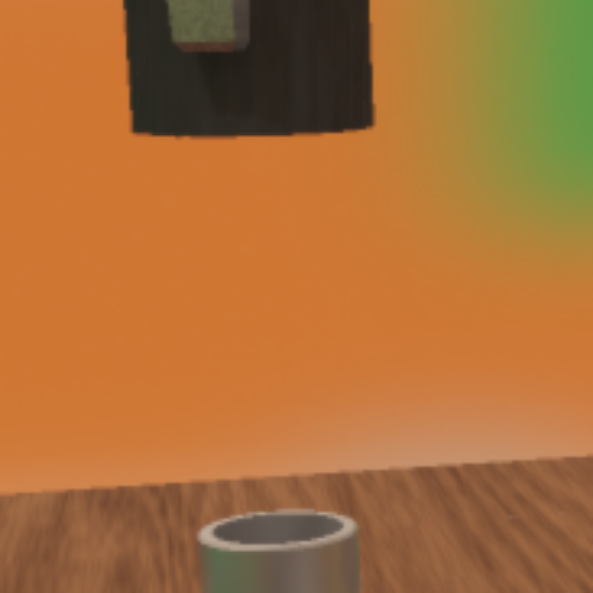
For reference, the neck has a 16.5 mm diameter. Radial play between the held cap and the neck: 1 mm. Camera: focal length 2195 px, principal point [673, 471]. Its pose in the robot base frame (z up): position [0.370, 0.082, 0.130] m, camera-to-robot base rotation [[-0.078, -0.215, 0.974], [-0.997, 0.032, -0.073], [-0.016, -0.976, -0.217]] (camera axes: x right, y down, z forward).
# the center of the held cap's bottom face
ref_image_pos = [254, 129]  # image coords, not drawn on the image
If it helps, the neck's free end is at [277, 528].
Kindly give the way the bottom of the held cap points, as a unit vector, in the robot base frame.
[0.00, 0.00, -1.00]

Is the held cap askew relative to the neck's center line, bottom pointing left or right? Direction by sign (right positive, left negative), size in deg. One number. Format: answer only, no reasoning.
0

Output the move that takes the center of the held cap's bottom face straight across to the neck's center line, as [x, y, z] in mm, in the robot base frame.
[0.5, 0.0, 0.0]

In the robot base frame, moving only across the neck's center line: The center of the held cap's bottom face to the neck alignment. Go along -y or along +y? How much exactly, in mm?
0.0 mm

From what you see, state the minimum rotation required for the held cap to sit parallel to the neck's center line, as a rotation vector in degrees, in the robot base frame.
[0, 0, 0]

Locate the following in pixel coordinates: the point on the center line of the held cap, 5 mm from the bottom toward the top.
[251, 78]

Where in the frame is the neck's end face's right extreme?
[357, 523]

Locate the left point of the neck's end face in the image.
[197, 533]

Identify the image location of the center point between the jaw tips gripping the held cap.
[250, 46]

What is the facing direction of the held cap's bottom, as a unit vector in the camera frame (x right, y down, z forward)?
[0.01, 0.98, 0.22]

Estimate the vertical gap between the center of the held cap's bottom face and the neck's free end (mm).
41.1 mm

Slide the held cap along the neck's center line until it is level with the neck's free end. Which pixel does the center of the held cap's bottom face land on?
[276, 529]

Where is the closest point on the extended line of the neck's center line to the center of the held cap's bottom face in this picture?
[255, 128]
